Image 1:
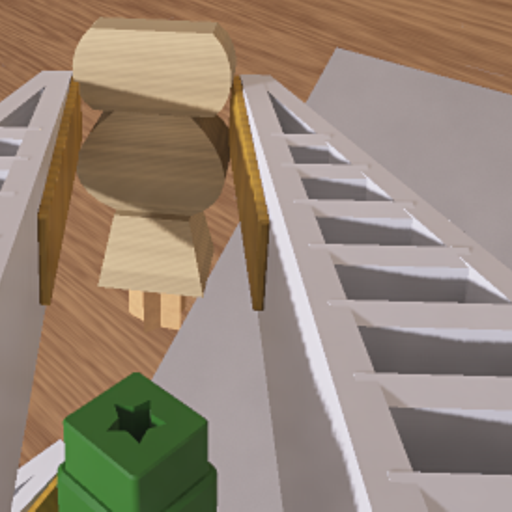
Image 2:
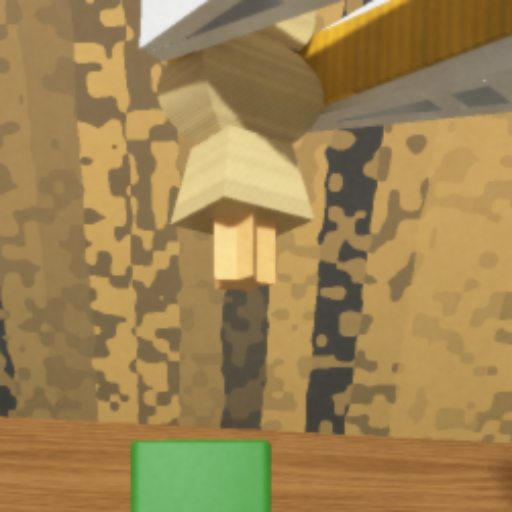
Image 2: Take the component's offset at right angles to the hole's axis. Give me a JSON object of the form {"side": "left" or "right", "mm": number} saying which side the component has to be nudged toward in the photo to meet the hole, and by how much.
{"side": "left", "mm": 5.7}
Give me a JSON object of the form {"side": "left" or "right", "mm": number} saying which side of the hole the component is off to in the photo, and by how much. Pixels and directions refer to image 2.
{"side": "right", "mm": 5.7}
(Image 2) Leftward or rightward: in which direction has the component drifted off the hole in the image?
Rightward
